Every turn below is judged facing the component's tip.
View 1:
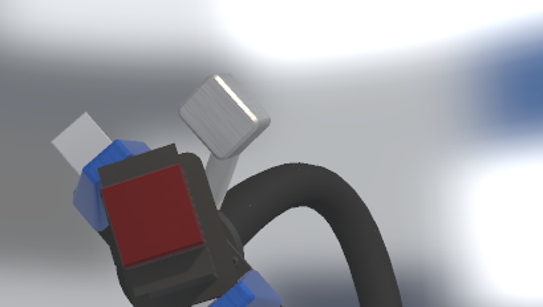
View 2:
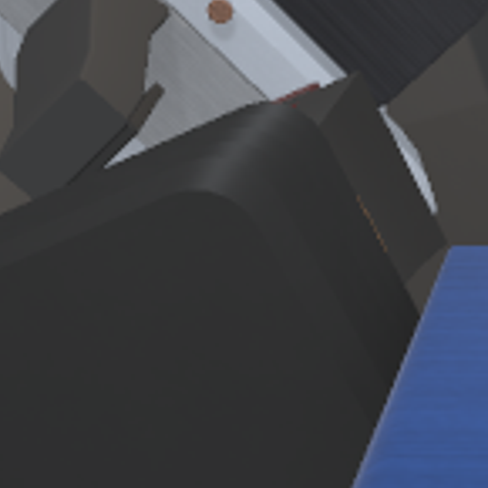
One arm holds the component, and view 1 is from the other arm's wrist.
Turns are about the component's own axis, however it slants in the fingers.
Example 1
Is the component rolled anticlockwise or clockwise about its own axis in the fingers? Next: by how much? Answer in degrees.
24° clockwise
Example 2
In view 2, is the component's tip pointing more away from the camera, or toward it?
Away
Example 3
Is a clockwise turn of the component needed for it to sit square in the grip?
No
